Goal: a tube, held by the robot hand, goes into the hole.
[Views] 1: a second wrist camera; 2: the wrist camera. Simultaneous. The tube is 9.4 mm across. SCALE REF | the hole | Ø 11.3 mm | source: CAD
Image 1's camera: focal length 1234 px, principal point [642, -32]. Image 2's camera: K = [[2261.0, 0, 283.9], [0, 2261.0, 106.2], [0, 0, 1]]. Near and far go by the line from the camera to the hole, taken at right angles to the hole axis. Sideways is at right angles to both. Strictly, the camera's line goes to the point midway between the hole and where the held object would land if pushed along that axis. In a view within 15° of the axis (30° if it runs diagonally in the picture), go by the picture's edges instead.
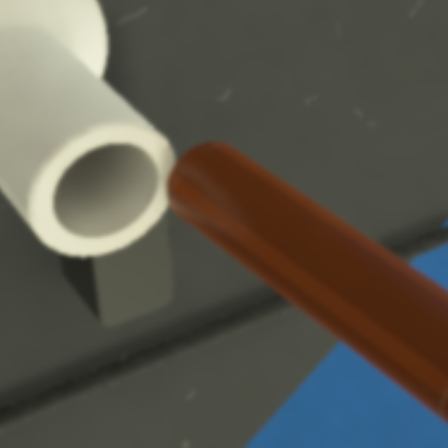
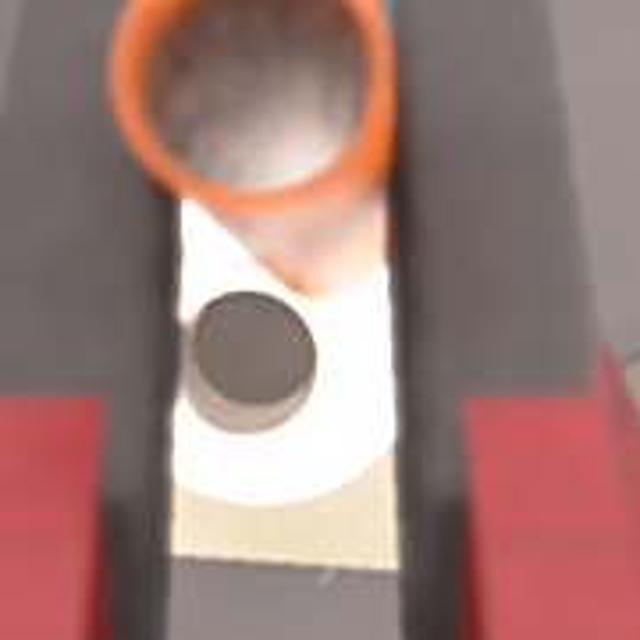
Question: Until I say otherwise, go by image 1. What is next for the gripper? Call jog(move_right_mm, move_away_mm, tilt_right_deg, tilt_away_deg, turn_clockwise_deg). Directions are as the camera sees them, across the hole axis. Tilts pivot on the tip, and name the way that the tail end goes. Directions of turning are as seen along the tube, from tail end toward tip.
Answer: jog(-7.9, -7.5, -4, 1, 0)
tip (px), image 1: [205, 180]
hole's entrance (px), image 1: [107, 190]
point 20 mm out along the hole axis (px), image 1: [187, 277]
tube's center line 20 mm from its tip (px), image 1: [300, 248]
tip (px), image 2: [324, 241]
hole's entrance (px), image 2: [245, 363]
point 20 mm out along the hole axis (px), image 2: [235, 382]
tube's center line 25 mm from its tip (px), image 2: [314, 217]
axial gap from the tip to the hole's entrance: 0.5 mm
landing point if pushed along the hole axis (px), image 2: [324, 241]
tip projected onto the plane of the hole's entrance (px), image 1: [203, 178]
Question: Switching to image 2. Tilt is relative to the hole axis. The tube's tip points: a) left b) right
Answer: b
